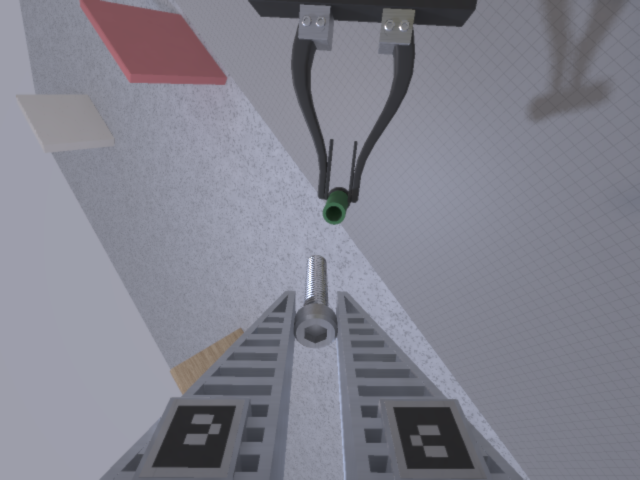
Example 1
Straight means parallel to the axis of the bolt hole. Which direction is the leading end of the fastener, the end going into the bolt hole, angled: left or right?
left
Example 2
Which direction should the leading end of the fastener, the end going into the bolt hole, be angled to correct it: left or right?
right
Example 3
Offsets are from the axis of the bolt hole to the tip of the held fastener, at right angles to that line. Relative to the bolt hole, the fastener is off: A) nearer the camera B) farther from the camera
B
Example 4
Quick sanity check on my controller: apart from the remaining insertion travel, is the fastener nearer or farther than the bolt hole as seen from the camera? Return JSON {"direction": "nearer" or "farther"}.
{"direction": "farther"}
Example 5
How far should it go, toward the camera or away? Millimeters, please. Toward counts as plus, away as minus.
+8 mm
